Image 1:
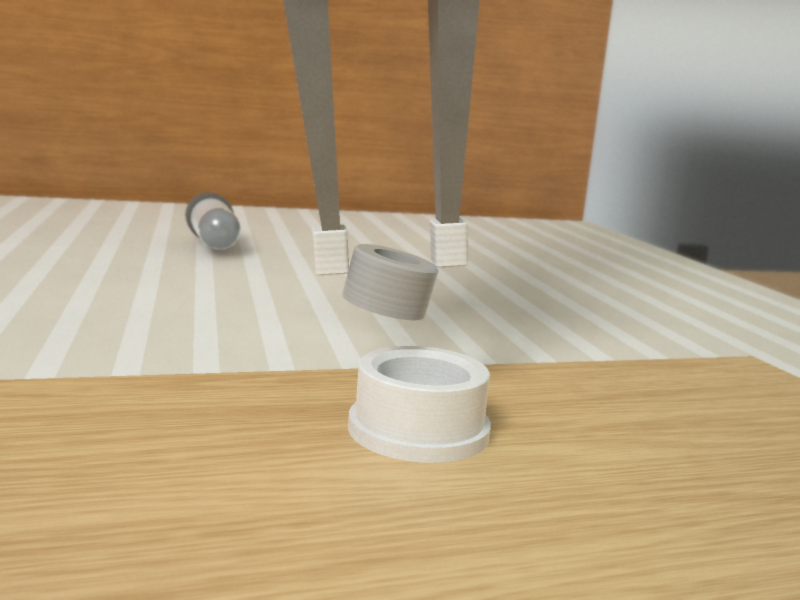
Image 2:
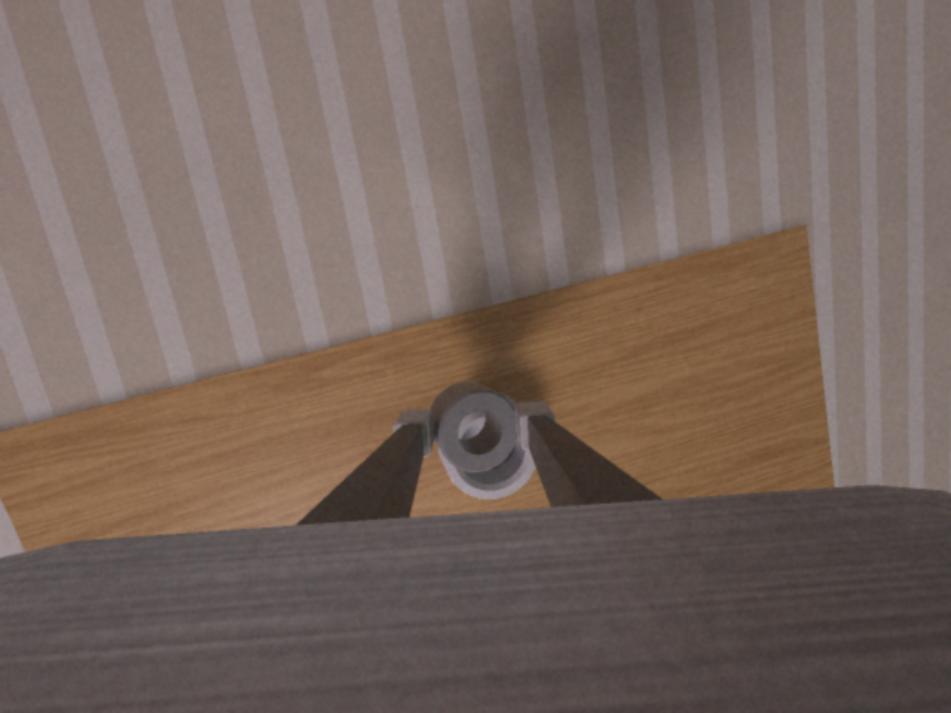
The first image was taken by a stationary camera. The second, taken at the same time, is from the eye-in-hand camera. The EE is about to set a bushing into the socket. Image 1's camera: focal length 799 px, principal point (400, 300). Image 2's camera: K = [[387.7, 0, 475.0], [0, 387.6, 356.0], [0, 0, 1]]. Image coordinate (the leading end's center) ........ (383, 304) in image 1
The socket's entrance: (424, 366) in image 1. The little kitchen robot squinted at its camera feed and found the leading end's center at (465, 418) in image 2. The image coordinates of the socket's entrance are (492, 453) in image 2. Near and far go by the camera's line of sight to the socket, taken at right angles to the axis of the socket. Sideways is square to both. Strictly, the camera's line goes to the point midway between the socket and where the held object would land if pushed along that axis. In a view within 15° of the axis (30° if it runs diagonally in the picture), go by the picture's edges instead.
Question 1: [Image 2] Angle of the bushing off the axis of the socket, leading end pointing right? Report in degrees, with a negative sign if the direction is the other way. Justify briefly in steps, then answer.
Leading end at (465, 418)
10 mm back along its center line: (474, 426)
If it were straight, that would be at (468, 427)
The difference has a component of 5.2 px right
At about 2.92 px/mm, that's 5.2 / 2.92 = 1.8 mm
Its rear end leans asin(1.8 / 10) = 10° that way, so its leading end points left
Answer: -10
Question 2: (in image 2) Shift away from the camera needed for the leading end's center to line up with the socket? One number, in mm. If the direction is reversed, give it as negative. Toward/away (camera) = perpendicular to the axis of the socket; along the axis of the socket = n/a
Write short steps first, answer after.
Image 2: leading end at (465, 418), socket at (492, 453)
Image 1: leading end at (383, 304), socket at (424, 366)
Let g be the gap along the axis, d the offset away from image 2's camera, and s the offset to the right in image 2
s ≈ -4.0 mm
In image 2 it looks -15.5 mm out along the axis: 0.4 g + 0.92 d + 0.03 s = -15.5
In image 1 it looks 18.6 mm out along the axis: 0.95 g - 0.28 d + 0.17 s = 18.6
Solving: g = 13.6 mm, d = -22.6 mm
Answer: 22.6
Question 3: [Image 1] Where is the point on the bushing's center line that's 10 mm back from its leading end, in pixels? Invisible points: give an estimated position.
(391, 275)
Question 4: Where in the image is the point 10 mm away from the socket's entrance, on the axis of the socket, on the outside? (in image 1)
(427, 335)
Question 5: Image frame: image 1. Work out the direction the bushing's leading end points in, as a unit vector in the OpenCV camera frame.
[-0.27, 0.94, 0.22]
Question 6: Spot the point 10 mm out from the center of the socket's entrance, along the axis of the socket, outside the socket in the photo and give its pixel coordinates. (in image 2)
(497, 463)
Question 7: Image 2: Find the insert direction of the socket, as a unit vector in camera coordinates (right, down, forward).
[-0.14, -0.13, 0.98]
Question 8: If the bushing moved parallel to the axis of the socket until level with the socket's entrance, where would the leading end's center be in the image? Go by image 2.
(461, 409)
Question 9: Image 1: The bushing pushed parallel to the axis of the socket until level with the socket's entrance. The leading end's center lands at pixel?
(380, 344)
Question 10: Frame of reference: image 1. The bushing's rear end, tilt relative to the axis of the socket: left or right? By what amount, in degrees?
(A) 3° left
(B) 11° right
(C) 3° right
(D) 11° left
B
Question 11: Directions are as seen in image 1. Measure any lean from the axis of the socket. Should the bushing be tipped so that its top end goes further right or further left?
left
